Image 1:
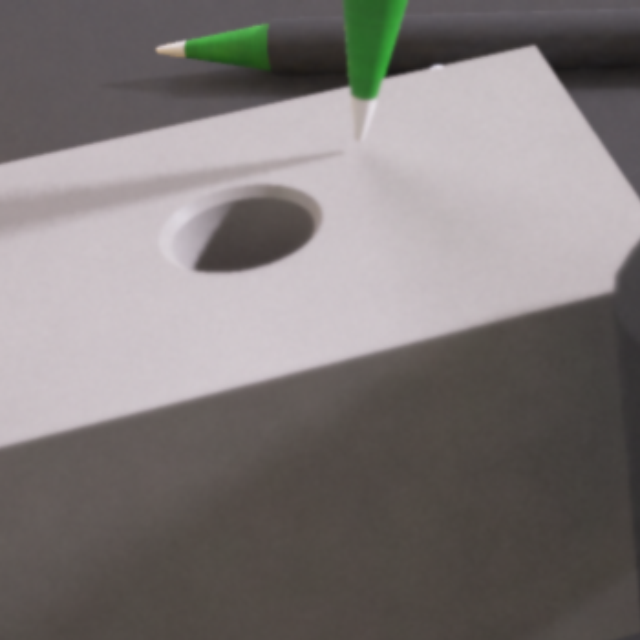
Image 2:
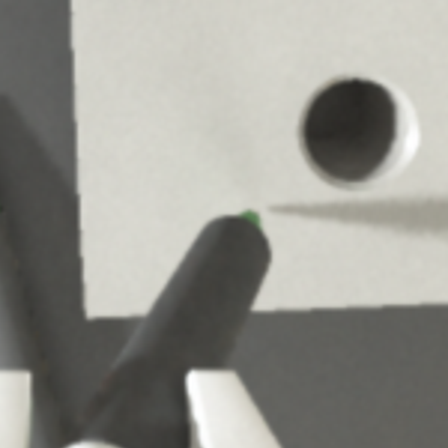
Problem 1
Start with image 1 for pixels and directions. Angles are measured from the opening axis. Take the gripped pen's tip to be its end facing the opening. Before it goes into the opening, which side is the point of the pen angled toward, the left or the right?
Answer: It's angled toward the left.
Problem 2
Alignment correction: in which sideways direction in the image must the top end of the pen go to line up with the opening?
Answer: Left
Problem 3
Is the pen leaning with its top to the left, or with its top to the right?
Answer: Top to the right
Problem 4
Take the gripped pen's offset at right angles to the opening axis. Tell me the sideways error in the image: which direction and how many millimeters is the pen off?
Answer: Right, 13.8 mm
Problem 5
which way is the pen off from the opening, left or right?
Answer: right
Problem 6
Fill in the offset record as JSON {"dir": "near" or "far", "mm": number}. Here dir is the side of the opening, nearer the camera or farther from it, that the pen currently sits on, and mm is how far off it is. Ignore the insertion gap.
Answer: {"dir": "far", "mm": 11.3}
